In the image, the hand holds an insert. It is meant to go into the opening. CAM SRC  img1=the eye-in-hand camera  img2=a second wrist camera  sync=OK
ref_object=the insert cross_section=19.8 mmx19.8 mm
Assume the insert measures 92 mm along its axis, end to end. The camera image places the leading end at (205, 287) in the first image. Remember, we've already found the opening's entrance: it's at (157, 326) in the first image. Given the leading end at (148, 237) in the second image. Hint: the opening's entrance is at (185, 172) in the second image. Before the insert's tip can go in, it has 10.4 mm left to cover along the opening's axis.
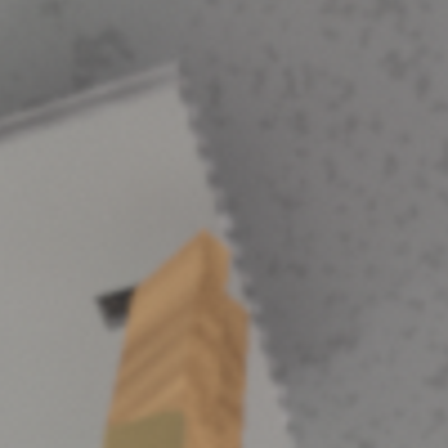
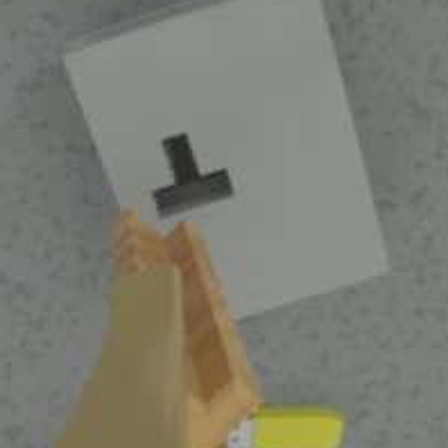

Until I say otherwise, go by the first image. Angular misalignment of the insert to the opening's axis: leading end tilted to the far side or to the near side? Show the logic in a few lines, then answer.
Leading end at (205, 287)
30 mm back along its center line: (194, 375)
If it were straight, that would be at (204, 360)
The difference has a component of 16.1 px to the far side
At about 4.93 px/mm, that's 16.1 / 4.93 = 3.3 mm
Its tail end leans asin(3.3 / 30) = 6° that way, so its leading end points to the near side
Answer: near side

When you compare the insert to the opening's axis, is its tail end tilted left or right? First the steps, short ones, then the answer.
Leading end at (205, 287)
30 mm back along its center line: (194, 375)
If it were straight, that would be at (204, 360)
The difference has a component of 8.6 px left
At about 5.64 px/mm, that's 8.6 / 5.64 = 1.5 mm
Its tail end leans asin(1.5 / 30) = 3° that way, so its leading end points right
Answer: left

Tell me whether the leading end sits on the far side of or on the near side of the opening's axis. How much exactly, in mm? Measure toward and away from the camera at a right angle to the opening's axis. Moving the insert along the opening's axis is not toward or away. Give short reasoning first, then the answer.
The first image: leading end at (205, 287), opening at (157, 326)
The second image: leading end at (148, 237), opening at (185, 172)
Let g be the gap along the axis, d the offset away from the first image's camera, and s the offset to the right in the first image
s ≈ 9.3 mm
In the first image it looks -8.5 mm out along the axis: 0.46 g + 0.89 d - 0.04 s = -8.5
In the second image it looks 15.7 mm out along the axis: 0.34 g - 0.93 d - 0.15 s = 15.7
Solving: g = 10.5 mm, d = -14.5 mm
Answer: 14.5 mm to the near side

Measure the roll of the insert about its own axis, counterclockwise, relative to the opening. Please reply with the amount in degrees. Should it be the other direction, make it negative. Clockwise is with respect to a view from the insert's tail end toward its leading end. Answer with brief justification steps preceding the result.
Across its leading end, its midline runs from (173, 259) to (235, 314)
Matched to the opening, that would run from (191, 250) to (218, 323)
So it's rolled about 28° counterclockwise
Answer: +28

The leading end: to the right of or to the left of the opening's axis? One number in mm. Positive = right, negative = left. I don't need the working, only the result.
+9.3

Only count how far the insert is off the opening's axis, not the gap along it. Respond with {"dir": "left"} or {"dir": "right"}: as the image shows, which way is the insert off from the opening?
{"dir": "right"}

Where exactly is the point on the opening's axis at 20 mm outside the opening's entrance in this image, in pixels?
(153, 372)

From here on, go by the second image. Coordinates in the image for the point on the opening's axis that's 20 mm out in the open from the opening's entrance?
(188, 200)

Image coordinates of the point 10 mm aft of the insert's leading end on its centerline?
(150, 250)

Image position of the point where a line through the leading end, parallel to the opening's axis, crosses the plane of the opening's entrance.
(148, 222)

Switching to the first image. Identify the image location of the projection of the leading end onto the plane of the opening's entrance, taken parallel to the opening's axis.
(205, 265)

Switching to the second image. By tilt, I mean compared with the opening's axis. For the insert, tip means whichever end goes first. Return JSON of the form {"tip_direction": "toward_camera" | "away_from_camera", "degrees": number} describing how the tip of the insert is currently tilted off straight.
{"tip_direction": "away_from_camera", "degrees": 6}

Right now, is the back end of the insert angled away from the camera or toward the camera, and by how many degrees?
Toward the camera, 6 degrees
